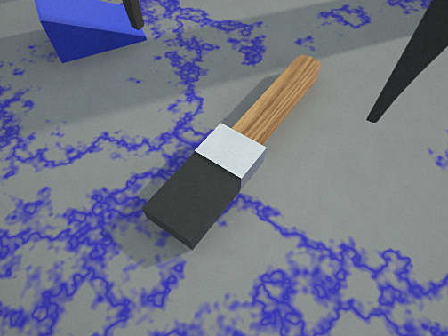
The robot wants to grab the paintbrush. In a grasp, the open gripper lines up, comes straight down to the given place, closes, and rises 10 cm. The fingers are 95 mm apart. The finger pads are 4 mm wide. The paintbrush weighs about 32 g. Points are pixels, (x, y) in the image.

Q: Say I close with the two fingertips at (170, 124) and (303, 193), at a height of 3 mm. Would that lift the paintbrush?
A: Yes
